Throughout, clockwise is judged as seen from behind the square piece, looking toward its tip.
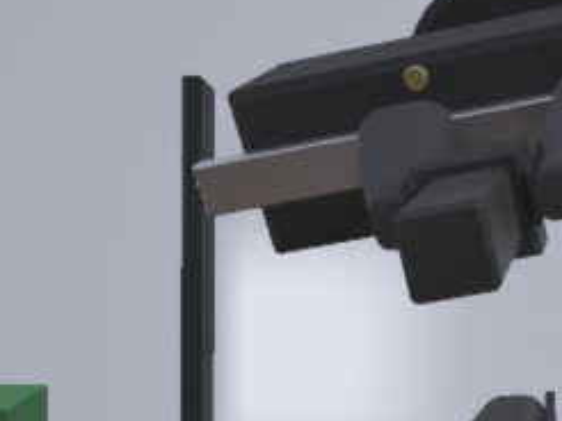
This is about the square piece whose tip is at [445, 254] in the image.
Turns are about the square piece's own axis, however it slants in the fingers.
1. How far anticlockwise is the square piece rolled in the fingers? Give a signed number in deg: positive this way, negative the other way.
0
